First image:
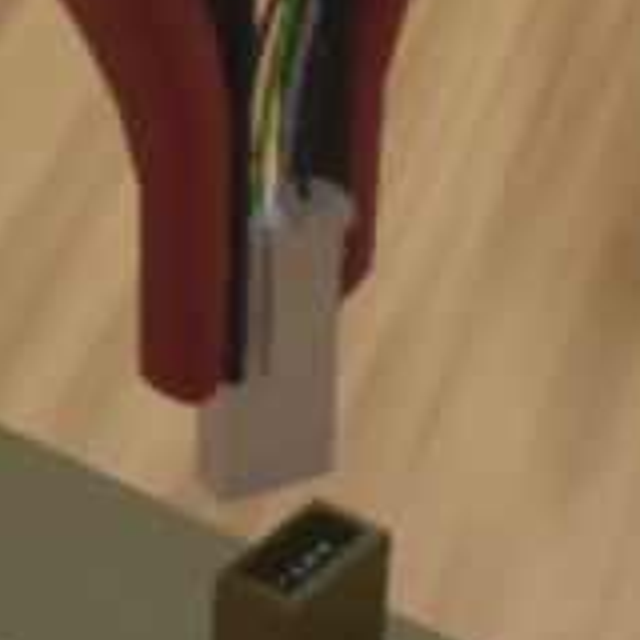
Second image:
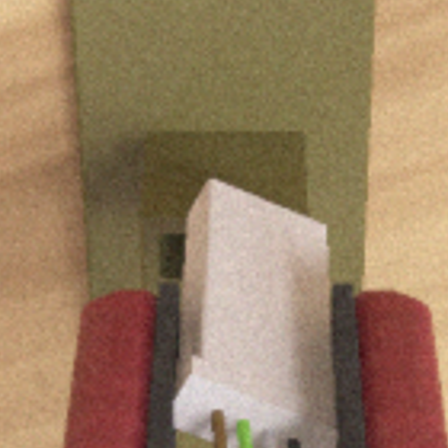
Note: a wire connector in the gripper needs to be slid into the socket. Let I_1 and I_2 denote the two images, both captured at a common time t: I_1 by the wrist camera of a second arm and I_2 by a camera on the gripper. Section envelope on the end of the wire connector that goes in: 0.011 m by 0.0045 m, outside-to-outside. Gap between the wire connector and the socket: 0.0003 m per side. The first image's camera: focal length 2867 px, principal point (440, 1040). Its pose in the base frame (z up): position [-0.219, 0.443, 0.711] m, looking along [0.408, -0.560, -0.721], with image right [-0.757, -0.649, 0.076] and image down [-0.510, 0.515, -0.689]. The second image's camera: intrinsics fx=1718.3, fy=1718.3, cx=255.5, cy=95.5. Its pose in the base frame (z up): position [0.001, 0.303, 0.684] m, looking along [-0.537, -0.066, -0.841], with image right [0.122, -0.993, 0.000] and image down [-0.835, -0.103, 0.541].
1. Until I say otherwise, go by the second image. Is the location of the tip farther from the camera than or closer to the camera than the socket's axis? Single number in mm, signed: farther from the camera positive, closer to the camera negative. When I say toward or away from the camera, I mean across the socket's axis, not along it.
-6.3

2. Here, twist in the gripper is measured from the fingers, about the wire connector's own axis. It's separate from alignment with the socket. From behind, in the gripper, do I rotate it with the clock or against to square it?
against

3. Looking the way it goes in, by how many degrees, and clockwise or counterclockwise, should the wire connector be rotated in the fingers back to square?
It should be rotated 26° counterclockwise back to square.

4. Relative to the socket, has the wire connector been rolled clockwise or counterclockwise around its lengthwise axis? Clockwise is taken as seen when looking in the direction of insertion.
clockwise

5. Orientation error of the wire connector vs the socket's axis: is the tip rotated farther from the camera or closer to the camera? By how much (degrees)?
farther, 1 degree

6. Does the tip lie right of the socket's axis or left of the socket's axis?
right

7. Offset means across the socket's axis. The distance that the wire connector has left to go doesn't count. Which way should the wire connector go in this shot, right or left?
It should go left.

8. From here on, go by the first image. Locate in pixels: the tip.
(265, 477)

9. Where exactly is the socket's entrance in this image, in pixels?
(304, 550)

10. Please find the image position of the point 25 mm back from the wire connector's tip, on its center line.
(269, 210)

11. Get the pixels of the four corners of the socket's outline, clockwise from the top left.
(239, 571), (319, 507), (368, 530), (288, 595)

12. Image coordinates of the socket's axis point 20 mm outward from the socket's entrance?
(315, 344)

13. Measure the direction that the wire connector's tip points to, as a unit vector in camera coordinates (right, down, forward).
[-0.06, 0.69, 0.72]

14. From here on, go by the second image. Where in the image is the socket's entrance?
(224, 256)

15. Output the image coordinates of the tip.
(257, 219)

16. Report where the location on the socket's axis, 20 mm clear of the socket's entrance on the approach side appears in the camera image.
(220, 417)

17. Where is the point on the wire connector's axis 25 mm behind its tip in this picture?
(255, 424)

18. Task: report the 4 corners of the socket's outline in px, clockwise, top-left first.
(157, 233), (290, 233), (289, 279), (158, 279)

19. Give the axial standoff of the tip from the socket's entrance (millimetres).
2.9 mm

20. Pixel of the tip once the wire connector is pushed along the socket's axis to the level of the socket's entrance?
(257, 198)

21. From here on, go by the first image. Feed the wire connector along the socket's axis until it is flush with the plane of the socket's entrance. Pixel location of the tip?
(264, 506)
